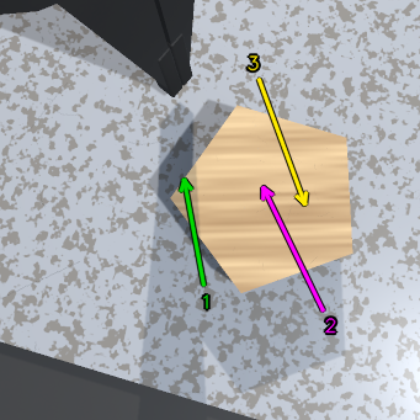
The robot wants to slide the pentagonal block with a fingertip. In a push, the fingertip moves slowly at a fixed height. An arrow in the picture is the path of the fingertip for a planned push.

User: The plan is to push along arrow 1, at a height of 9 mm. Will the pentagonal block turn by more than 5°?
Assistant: Yes.
